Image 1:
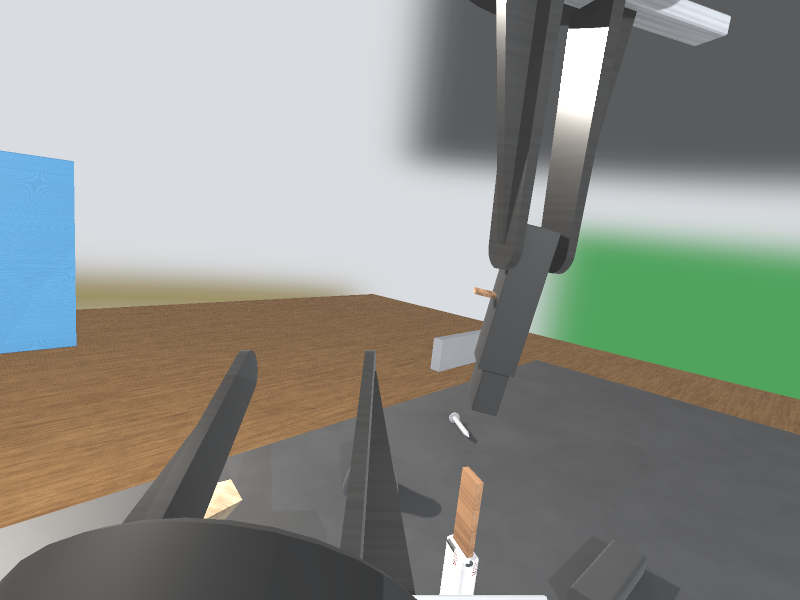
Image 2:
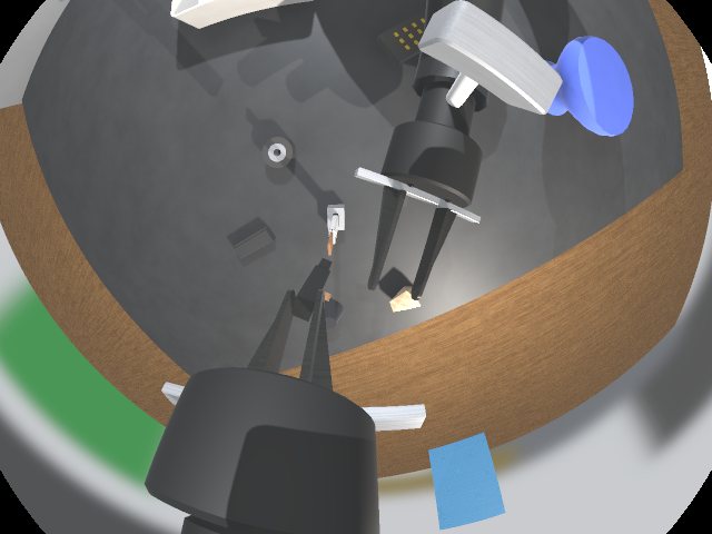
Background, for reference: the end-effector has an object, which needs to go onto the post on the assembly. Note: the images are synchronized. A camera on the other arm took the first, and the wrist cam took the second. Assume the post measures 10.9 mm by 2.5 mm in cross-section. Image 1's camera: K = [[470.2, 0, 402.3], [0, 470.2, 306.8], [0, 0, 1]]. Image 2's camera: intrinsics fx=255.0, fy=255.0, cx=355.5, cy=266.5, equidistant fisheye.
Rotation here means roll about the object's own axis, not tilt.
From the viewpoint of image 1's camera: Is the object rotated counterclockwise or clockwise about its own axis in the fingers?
Clockwise
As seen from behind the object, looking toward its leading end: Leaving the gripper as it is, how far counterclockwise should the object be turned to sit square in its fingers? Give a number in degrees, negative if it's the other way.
23
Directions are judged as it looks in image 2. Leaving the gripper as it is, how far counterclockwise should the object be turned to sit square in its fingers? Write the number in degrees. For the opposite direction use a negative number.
23
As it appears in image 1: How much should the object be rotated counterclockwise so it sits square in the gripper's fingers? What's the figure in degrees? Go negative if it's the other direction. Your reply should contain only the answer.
23
